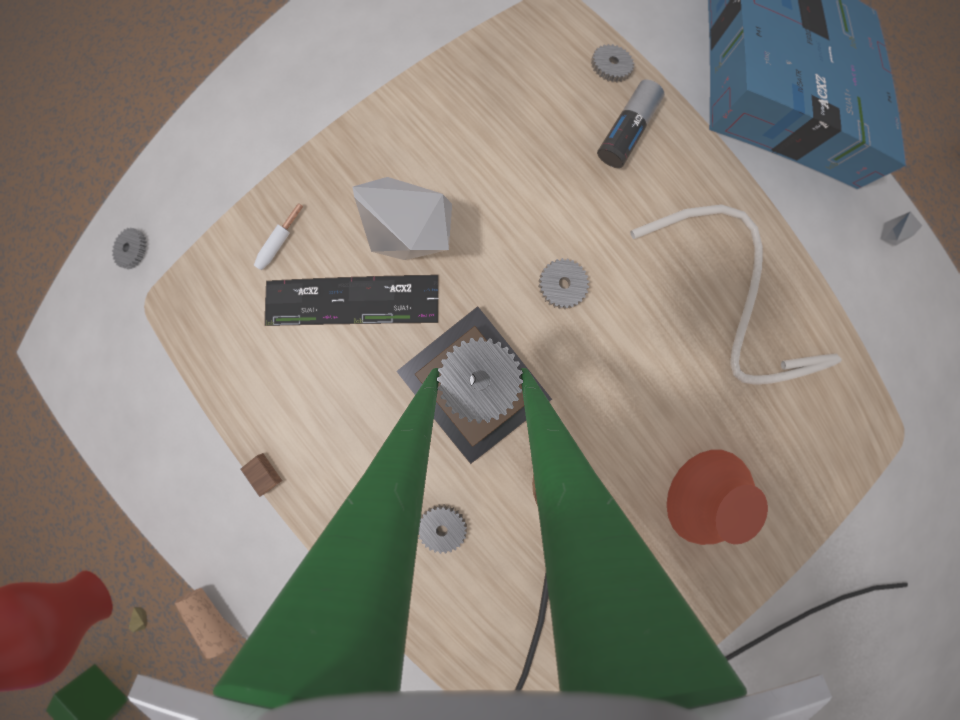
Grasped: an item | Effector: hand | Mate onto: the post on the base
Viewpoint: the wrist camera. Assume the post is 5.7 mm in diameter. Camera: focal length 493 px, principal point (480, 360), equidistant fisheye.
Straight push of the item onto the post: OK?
Not yet. Move the item 5.6 mm left and 1.0 mm down in the image. Then push it straight on.

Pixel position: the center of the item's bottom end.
(479, 380)

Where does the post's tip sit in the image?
(466, 380)

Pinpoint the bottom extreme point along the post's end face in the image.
(466, 387)

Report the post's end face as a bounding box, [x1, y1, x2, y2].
[460, 373, 473, 387]

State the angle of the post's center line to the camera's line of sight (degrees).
2°

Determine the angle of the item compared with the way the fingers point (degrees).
28°

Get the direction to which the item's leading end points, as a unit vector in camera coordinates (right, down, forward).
[0.00, 0.02, 1.00]

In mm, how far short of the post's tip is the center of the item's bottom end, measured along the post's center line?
Hard to tell from nearly end-on: probably 24 to 46 mm. A side view would settle it.

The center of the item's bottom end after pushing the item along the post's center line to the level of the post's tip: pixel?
(479, 378)

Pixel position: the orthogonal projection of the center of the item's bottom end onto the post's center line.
(463, 382)

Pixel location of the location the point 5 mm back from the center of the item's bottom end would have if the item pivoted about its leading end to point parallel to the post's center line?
(479, 380)
